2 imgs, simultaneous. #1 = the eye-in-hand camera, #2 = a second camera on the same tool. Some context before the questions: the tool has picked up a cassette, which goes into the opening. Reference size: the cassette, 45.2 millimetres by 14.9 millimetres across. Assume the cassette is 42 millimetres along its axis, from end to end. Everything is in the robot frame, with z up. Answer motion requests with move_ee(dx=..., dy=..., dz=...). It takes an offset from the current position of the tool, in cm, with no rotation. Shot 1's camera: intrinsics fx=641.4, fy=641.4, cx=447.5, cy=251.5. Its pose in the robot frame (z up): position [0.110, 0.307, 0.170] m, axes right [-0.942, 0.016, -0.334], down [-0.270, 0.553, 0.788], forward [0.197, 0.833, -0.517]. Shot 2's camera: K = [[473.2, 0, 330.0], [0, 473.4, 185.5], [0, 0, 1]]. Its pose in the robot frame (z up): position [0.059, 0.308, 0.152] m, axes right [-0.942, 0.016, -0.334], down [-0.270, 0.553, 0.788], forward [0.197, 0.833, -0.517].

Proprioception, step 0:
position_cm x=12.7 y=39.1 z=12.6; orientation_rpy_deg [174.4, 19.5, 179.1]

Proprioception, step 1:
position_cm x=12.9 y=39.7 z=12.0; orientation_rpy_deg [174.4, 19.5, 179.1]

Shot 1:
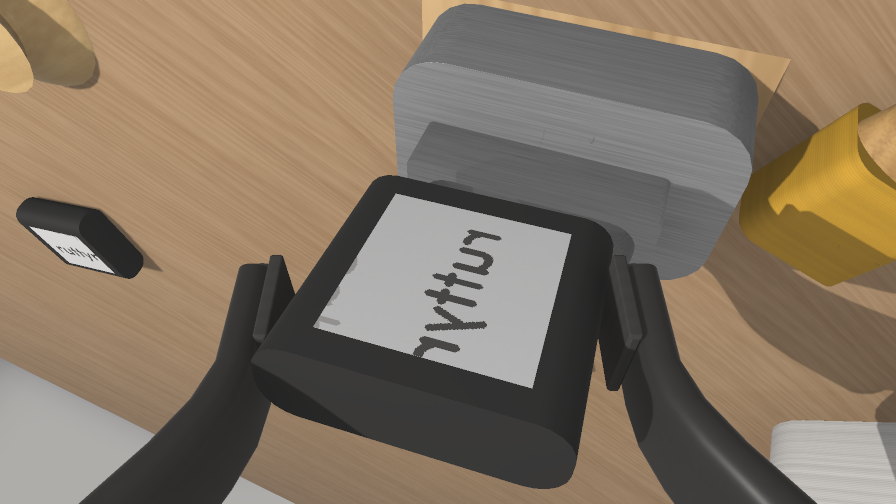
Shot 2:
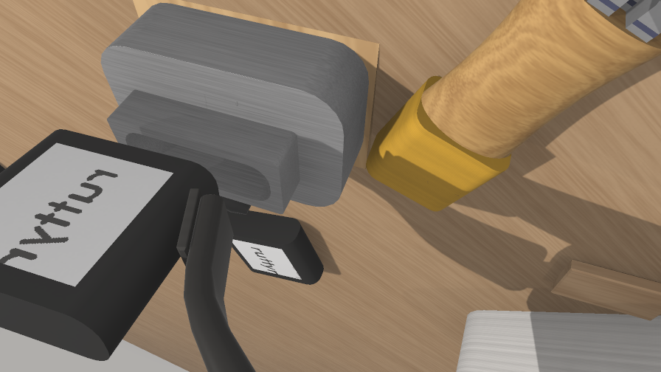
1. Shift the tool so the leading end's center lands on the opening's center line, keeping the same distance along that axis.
move_ee(dx=-0.5, dy=1.5, dz=0.1)

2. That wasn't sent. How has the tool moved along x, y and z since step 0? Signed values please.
x=0.2 y=0.6 z=-0.6

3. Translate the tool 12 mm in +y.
move_ee(dx=0.0, dy=1.2, dz=0.0)
